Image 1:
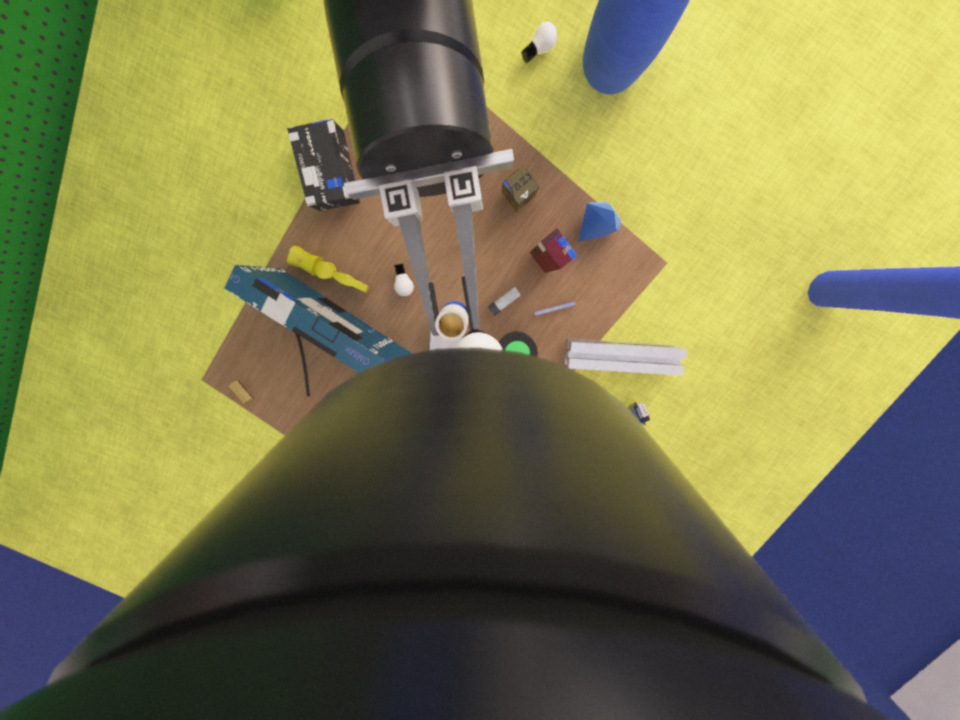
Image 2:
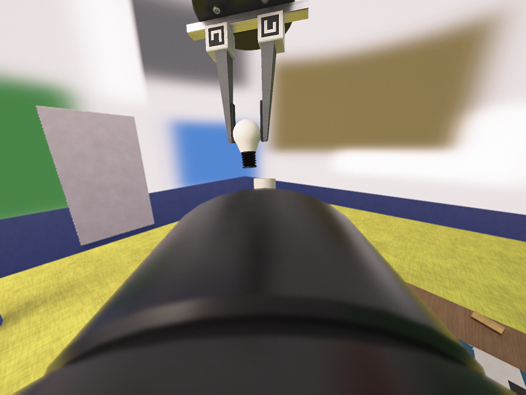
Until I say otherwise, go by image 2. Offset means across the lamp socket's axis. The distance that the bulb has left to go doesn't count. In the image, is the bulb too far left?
Yes
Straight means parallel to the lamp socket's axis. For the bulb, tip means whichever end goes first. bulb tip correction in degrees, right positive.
-3
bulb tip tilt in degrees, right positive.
3
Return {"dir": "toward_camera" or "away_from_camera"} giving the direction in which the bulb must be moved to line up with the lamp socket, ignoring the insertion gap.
{"dir": "toward_camera"}
